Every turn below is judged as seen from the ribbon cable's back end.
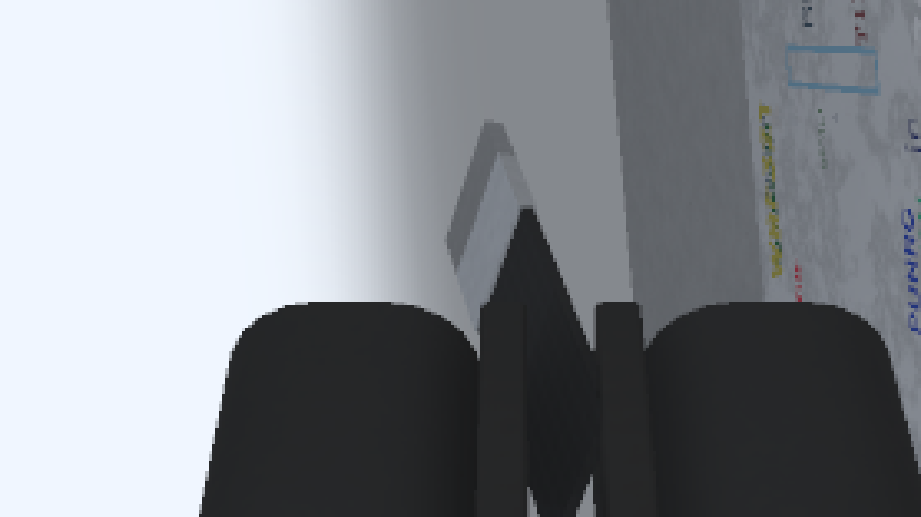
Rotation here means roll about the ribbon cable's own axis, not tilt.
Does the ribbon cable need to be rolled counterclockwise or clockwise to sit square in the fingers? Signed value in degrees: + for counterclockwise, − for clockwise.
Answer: 17.3
